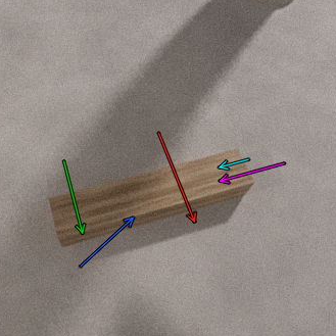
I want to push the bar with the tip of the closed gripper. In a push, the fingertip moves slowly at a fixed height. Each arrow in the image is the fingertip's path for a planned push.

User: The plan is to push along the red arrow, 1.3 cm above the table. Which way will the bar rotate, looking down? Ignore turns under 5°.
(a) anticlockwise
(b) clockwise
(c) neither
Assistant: b
